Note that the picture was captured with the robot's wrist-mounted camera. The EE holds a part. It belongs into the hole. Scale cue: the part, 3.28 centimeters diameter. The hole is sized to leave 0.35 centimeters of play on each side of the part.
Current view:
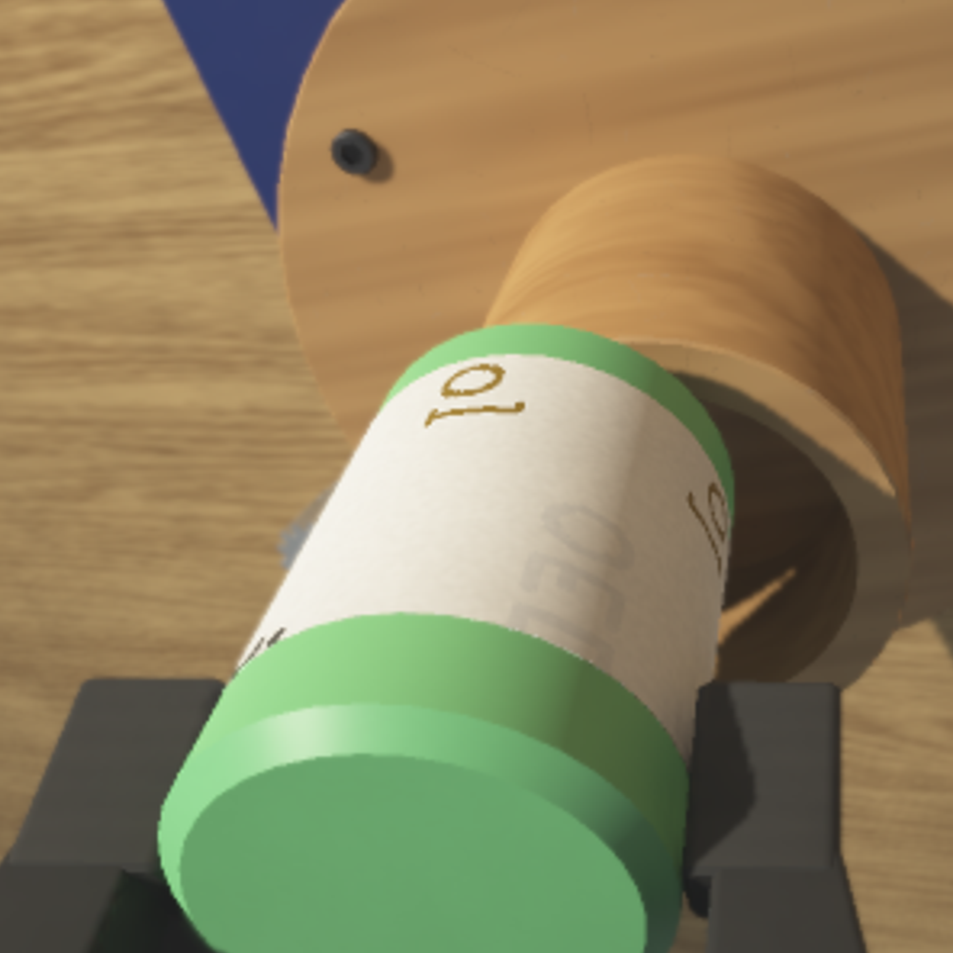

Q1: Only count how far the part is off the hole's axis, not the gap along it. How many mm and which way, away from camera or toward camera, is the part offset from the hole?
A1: 10.4 mm toward the camera.

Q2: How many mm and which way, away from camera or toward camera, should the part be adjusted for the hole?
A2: 10.4 mm away from the camera.
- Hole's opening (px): [662, 565]
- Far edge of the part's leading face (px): [535, 589]
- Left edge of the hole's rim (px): [465, 516]
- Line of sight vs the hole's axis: 38 degrees
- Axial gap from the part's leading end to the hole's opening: 0.38 cm
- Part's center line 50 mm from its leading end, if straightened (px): [424, 900]
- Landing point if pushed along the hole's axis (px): [566, 452]
